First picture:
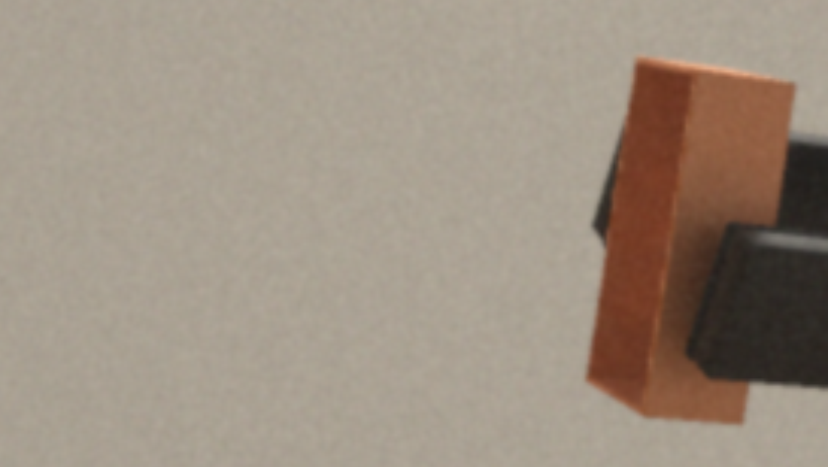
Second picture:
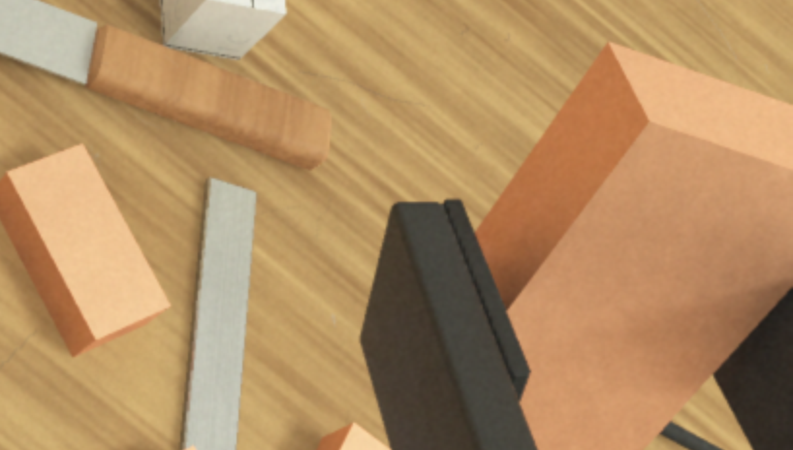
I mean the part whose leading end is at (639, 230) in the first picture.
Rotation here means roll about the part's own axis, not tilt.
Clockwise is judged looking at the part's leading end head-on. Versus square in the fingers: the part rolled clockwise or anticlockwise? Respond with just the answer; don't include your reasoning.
Anticlockwise
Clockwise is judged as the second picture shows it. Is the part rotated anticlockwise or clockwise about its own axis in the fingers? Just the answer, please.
Clockwise
